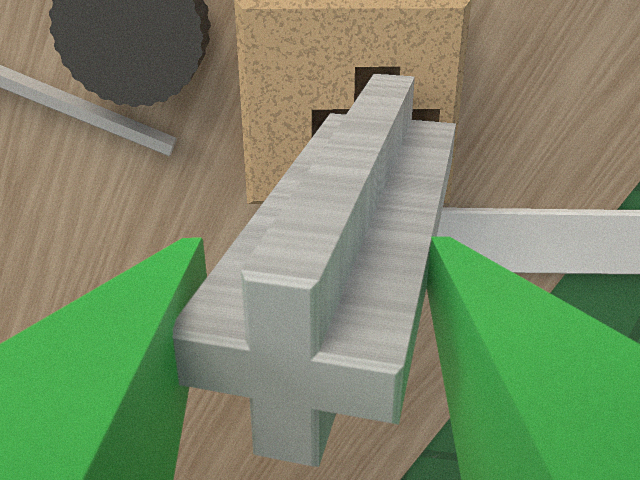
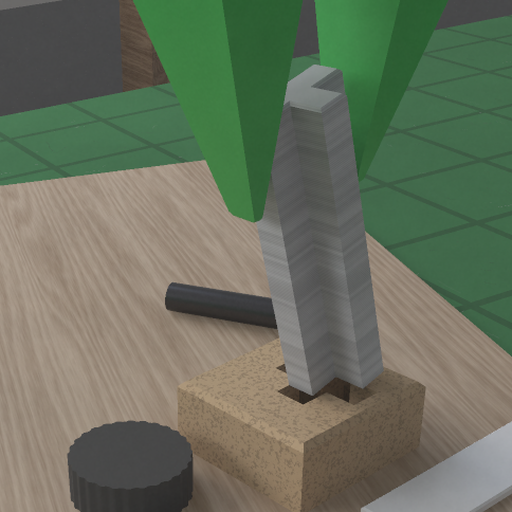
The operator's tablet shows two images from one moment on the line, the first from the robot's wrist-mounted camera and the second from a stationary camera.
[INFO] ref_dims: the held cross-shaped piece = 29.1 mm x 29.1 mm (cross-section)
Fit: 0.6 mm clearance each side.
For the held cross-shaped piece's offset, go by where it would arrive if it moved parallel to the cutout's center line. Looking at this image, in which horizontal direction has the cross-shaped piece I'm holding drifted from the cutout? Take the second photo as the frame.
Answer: To the right.

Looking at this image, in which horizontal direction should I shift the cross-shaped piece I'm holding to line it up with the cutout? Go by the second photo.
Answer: To the left.

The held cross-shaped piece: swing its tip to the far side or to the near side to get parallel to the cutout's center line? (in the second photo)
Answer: Near side

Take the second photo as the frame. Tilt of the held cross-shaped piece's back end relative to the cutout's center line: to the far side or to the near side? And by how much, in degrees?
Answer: 10.7° to the near side

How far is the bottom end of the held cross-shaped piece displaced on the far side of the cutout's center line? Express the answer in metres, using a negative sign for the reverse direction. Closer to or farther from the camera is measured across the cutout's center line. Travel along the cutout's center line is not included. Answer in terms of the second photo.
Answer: 0.0026

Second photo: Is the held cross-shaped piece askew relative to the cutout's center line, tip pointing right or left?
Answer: Right

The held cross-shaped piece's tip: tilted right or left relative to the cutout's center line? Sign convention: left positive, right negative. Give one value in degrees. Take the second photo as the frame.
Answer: -10.0
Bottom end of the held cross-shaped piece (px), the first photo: (391, 136)
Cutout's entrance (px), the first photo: (375, 129)
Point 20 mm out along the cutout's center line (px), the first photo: (382, 163)
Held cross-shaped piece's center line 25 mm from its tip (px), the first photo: (372, 177)
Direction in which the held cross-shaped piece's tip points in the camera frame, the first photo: [0.24, -0.47, 0.85]
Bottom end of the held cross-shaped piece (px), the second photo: (334, 365)
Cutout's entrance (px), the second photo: (325, 379)
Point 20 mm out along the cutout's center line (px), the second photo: (328, 319)
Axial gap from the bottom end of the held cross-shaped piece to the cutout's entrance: 0.0037 m
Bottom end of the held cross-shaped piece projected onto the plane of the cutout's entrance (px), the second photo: (333, 376)
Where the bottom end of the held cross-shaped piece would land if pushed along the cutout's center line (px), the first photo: (389, 130)
